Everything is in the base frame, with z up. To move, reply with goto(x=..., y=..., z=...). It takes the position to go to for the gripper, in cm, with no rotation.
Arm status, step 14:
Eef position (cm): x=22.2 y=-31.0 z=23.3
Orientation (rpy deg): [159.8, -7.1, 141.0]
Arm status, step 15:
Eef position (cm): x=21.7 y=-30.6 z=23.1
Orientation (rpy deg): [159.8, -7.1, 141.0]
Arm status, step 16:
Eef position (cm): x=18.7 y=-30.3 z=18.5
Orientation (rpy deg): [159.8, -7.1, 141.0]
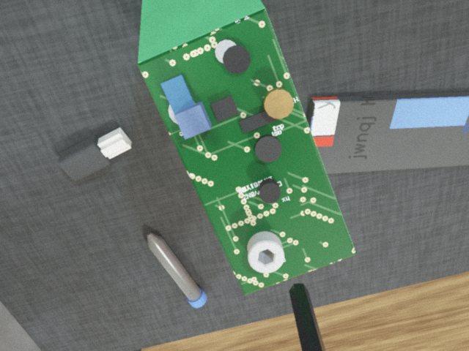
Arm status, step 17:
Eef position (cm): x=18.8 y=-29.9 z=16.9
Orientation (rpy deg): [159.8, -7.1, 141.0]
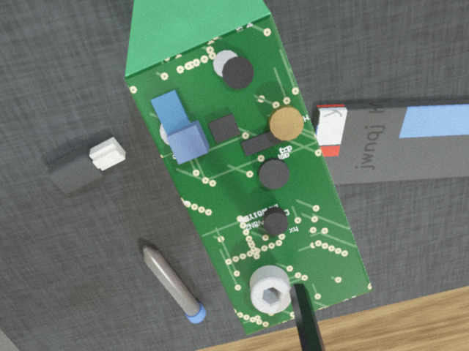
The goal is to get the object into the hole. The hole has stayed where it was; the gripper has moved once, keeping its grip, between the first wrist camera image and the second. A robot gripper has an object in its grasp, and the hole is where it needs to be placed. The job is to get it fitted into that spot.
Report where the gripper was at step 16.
x=18.7 y=-30.3 z=18.5
